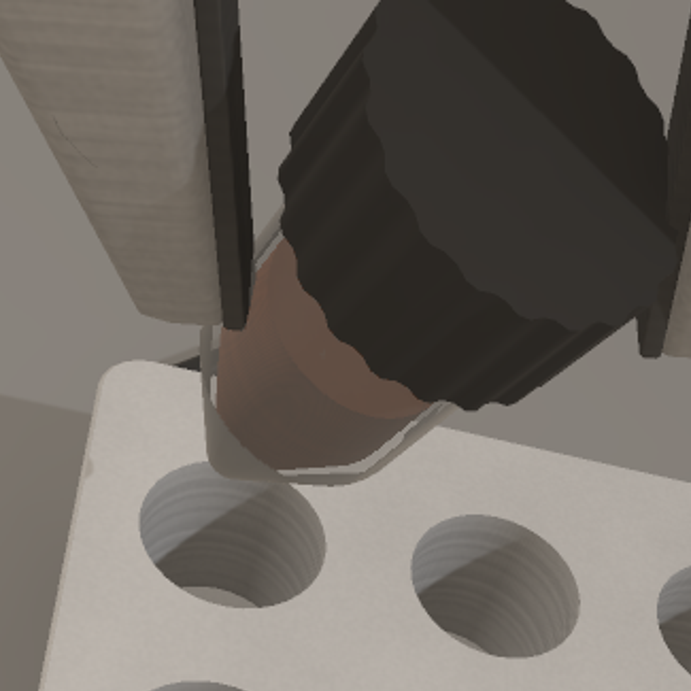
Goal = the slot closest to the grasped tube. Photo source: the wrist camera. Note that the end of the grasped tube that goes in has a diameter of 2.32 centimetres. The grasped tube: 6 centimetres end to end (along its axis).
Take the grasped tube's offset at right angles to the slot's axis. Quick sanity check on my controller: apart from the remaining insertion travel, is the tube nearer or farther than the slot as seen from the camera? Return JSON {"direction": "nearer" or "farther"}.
{"direction": "nearer"}
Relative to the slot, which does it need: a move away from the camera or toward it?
away
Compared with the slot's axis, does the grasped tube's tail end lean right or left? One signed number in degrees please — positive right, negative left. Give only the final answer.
17
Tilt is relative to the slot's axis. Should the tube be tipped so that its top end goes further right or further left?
left
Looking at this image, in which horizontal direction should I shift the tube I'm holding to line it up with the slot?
To the right.
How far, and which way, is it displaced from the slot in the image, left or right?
2.4 mm left
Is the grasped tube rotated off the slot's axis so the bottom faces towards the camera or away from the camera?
away
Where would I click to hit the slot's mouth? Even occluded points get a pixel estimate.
[234, 532]
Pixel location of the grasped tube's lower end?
[230, 455]
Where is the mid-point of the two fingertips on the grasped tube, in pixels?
[444, 319]
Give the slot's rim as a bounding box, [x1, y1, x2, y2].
[138, 461, 325, 608]
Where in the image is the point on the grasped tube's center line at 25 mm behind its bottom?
[327, 356]
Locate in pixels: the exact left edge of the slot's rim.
[140, 508]
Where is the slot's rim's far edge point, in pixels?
[248, 465]
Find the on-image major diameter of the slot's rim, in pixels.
191
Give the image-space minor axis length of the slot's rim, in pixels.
142
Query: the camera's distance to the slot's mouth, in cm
17.0 cm
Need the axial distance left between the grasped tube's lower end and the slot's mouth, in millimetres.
17.1
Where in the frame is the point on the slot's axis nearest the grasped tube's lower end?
[256, 436]
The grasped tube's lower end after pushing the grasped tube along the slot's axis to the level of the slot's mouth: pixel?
[210, 551]
